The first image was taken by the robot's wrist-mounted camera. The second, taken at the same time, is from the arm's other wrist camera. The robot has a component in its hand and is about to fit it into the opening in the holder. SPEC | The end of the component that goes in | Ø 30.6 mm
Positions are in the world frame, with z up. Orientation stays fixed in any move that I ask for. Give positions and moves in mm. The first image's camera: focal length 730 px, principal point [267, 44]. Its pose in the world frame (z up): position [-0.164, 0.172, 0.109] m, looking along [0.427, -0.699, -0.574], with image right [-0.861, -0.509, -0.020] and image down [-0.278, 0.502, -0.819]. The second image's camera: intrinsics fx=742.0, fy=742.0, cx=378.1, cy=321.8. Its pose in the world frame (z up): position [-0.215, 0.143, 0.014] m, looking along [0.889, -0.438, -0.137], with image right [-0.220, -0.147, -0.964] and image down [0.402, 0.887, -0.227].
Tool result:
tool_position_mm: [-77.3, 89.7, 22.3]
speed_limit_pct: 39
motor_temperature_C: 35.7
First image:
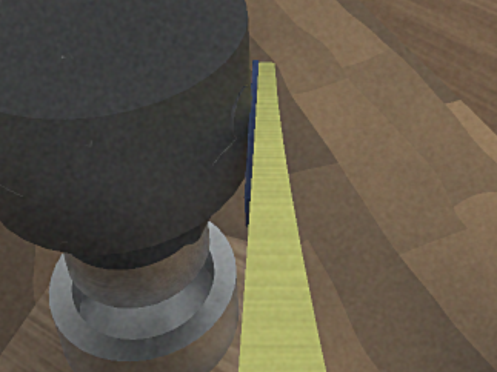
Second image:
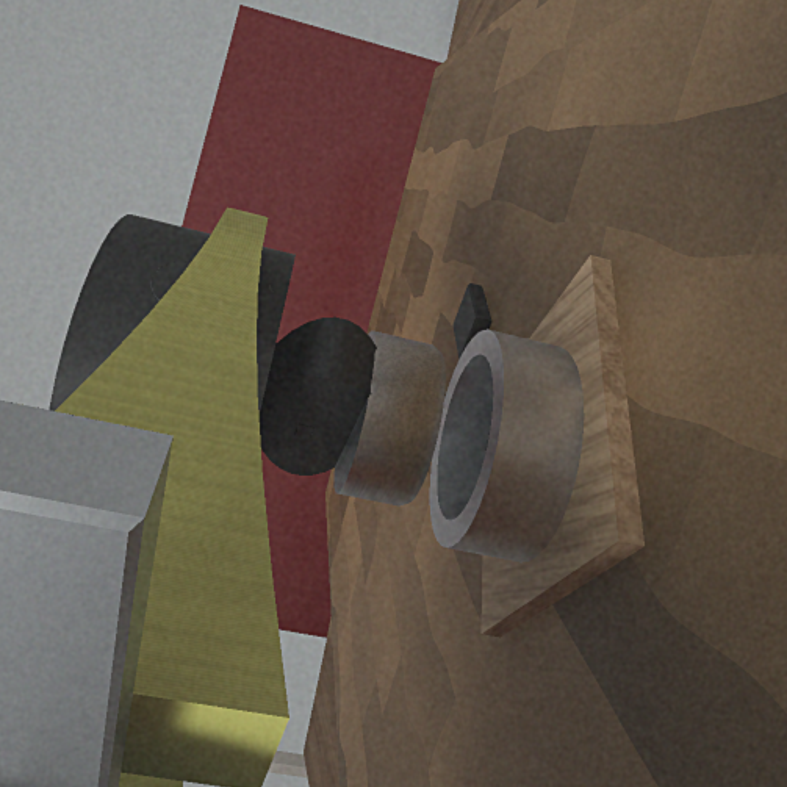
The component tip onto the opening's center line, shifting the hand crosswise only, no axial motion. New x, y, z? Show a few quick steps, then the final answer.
Now at [-77.3, 89.7, 22.3]
Move by [-0.1, 0.2, 0.0]
x: -77.3 - 0.1 = -77.4
y: 89.7 + 0.2 = 89.9
z: 22.3 + 0.0 = 22.3
So: [-77.4, 89.9, 22.3]

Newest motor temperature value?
35.7 C

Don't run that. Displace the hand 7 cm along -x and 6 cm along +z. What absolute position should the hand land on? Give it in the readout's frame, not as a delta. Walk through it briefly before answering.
Now at [-77.3, 89.7, 22.3]
Move by [-70.0, 0.0, 60.0]
x: -77.3 - 70.0 = -147.3
y: 89.7 + 0.0 = 89.7
z: 22.3 + 60.0 = 82.3
So: [-147.3, 89.7, 82.3]
